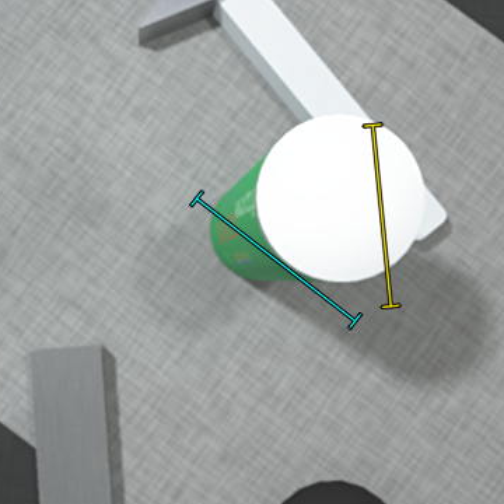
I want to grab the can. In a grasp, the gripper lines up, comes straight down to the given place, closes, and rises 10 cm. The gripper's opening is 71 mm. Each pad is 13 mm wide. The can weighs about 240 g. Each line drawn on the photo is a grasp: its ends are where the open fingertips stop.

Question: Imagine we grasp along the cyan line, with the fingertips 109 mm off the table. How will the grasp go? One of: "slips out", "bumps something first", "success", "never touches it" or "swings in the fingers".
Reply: slips out
